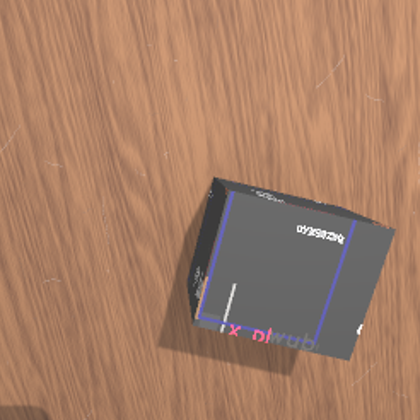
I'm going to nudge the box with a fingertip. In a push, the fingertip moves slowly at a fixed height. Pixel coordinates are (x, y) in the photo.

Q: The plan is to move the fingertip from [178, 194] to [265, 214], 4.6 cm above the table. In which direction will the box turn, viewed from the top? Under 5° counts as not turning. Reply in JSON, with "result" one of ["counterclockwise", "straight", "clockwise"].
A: {"result": "clockwise"}
